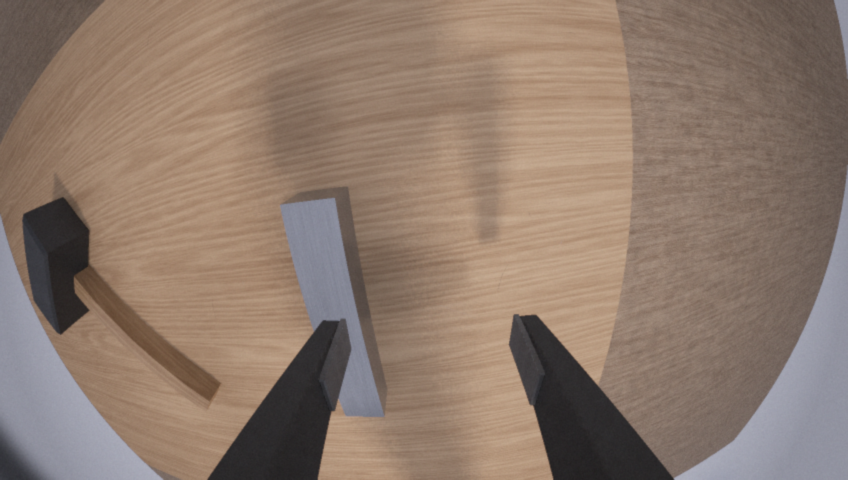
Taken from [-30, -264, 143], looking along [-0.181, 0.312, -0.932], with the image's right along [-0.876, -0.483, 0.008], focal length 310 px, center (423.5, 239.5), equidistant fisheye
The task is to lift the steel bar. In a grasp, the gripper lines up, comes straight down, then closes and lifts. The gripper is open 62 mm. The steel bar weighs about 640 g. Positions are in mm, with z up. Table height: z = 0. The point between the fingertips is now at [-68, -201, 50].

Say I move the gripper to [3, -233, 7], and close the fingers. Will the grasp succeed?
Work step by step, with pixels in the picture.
Open fingertips: [263, 160] and [391, 149]
Their height above the table: 7 mm
Way in: clear.
Between the pads: nothing. They close 9 mm to the side of it.
Answer: No

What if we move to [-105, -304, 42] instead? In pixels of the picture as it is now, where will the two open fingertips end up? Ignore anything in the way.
[577, 140] and [691, 156]

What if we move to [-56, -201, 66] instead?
[308, 346] and [493, 344]

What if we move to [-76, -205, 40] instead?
[375, 320] and [524, 314]

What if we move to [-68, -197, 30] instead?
[353, 313] and [493, 309]

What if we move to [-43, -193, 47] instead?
[288, 315] and [443, 316]
